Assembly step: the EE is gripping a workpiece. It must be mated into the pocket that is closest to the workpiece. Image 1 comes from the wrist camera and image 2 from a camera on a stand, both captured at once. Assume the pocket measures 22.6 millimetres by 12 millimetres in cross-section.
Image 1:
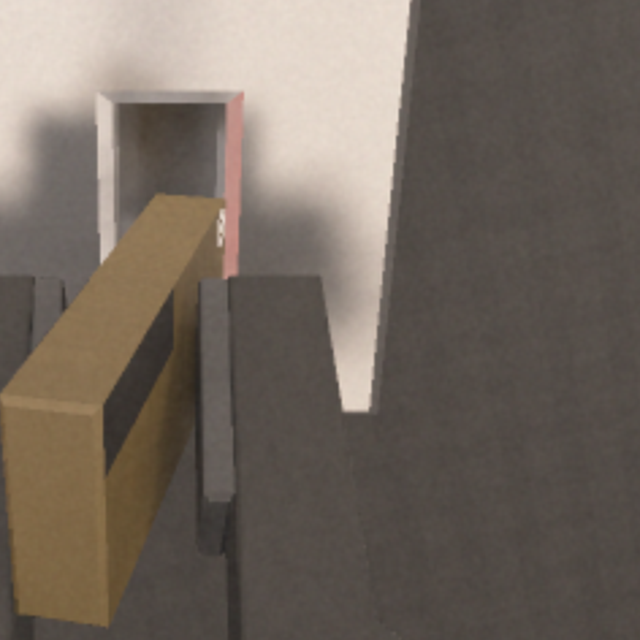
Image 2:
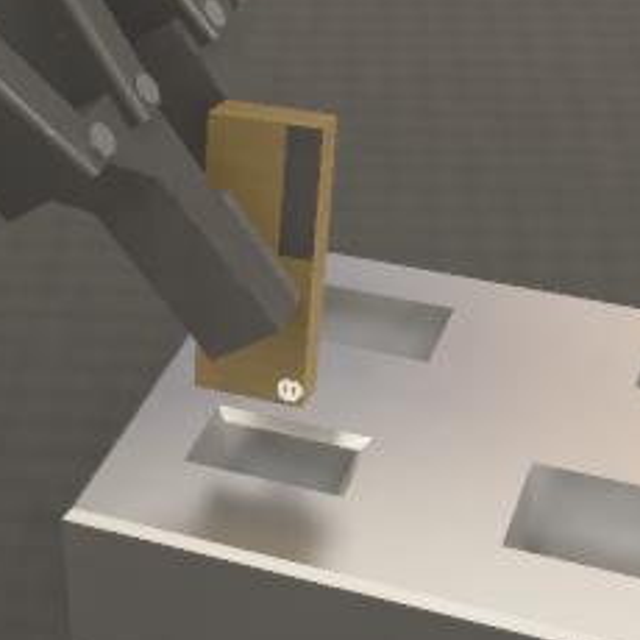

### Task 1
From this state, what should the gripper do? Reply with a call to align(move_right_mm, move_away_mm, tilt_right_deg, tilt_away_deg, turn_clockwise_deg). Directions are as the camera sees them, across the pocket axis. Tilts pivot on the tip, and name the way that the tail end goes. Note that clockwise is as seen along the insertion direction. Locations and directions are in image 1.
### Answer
align(-1.9, -3.3, 13, 0, 0)
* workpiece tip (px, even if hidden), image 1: [191, 278]
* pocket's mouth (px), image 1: [169, 211]
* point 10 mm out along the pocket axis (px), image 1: [170, 241]
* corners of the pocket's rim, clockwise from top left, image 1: [111, 106], [227, 106], [221, 308], [115, 308]
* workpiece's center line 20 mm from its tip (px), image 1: [142, 364]
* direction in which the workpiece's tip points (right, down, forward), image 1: [0.23, -0.45, 0.86]
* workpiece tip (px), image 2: [254, 390]
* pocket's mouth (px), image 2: [278, 449]
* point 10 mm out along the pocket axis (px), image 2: [278, 398]
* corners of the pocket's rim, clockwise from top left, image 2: [224, 412], [359, 442], [336, 488], [197, 456]
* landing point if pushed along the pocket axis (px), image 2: [255, 453]
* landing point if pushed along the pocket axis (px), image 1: [188, 239]
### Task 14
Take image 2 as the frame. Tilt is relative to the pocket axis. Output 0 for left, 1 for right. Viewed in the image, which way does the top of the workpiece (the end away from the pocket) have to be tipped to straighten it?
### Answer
0
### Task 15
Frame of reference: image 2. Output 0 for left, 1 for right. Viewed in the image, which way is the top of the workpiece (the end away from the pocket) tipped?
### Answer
1
